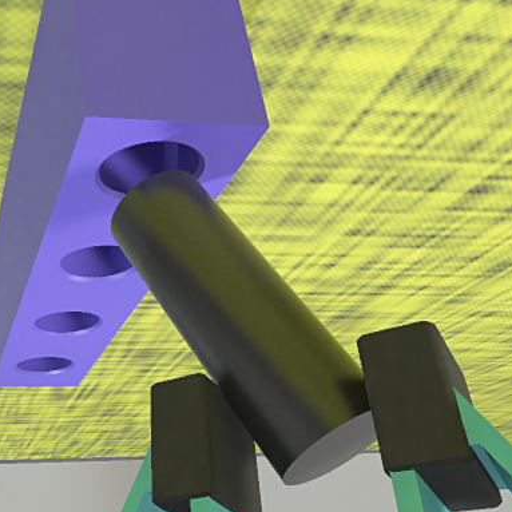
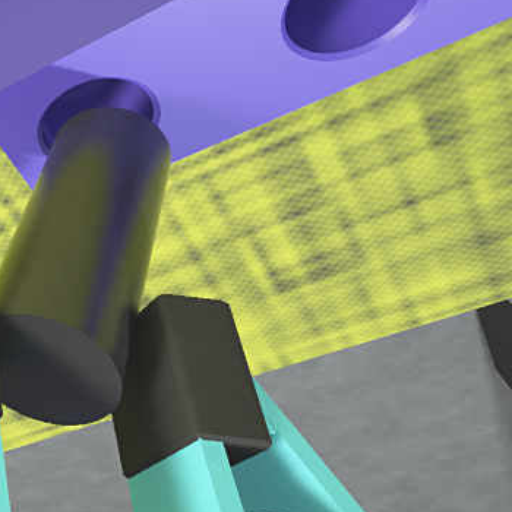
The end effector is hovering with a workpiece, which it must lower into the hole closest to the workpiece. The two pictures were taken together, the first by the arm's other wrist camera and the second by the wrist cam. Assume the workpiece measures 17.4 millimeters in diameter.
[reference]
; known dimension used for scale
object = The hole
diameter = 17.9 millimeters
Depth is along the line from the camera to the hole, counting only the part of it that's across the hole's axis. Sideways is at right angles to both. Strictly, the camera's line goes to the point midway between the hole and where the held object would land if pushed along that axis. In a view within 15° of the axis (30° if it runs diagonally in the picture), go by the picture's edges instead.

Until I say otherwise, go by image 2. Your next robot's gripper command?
Tilt the workpiece's tail end 20 degrees right and 17 degrees away from the camera, pivoting on its leading end. Then push it straight in.
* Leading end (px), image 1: (155, 209)
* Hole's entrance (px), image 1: (149, 172)
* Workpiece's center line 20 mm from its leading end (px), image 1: (219, 292)
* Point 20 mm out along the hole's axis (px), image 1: (164, 275)
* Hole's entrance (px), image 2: (97, 125)
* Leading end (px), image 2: (110, 154)
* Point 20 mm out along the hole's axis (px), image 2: (134, 208)
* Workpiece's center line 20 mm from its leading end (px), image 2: (86, 228)
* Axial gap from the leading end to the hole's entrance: 7.6 mm
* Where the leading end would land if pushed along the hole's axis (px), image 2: (97, 125)
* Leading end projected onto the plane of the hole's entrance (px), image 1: (149, 172)
